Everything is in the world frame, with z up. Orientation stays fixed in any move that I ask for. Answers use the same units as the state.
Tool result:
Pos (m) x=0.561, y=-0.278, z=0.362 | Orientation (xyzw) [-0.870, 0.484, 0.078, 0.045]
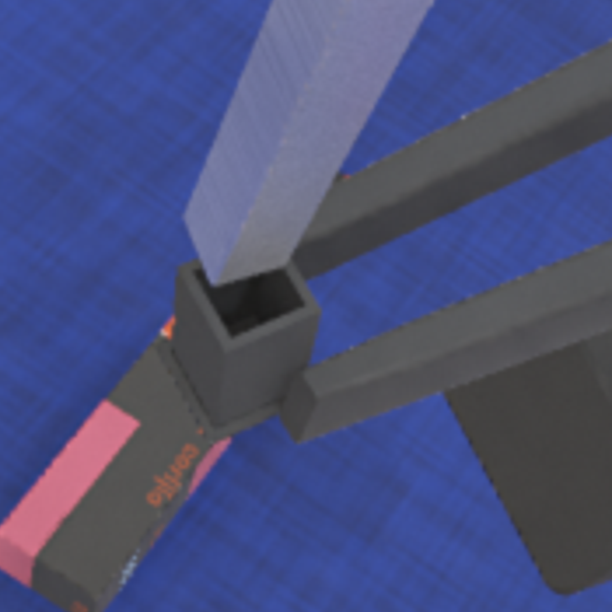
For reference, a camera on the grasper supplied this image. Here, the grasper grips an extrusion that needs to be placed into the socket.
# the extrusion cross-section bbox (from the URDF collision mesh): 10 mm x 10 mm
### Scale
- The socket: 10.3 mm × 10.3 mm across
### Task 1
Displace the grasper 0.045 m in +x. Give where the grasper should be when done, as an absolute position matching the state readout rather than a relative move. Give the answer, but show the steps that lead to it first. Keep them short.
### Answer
Now at x=0.561, y=-0.278, z=0.362
Move by x=0.045, y=0.000, z=0.000
x: 0.561 + 0.045 = 0.606
y: -0.278 + 0.000 = -0.278
z: 0.362 + 0.000 = 0.362
Answer: x=0.606, y=-0.278, z=0.362
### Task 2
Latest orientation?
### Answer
[-0.870, 0.484, 0.078, 0.045]
